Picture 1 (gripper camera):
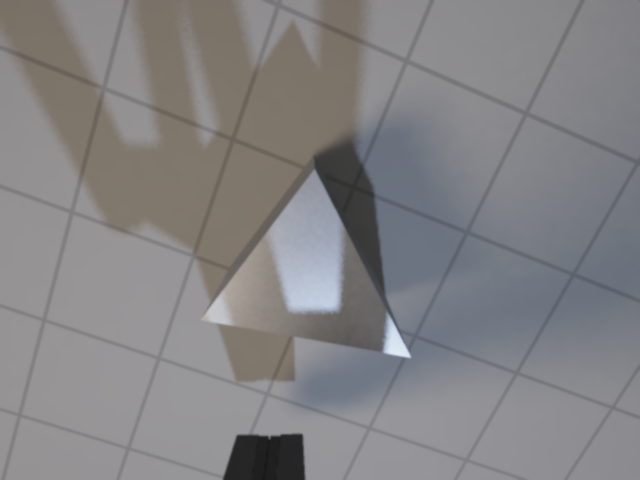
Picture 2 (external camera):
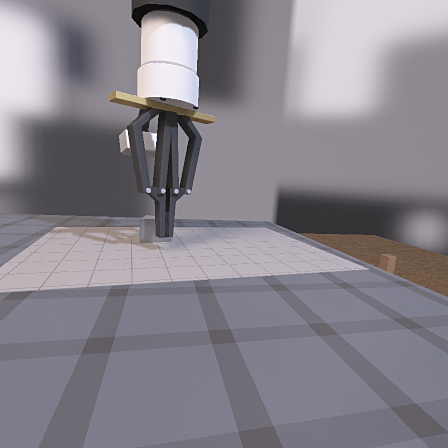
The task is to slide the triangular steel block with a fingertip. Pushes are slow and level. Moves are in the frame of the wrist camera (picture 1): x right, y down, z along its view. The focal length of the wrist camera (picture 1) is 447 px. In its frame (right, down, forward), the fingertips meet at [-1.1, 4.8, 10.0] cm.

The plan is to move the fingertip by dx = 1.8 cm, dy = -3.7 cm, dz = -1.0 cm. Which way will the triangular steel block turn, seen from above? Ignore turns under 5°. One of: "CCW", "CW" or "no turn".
CCW

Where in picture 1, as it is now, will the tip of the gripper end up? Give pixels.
[354, 295]

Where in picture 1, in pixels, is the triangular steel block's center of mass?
[310, 260]

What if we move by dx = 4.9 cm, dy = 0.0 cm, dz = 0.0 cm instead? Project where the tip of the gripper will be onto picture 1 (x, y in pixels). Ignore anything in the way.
[489, 453]
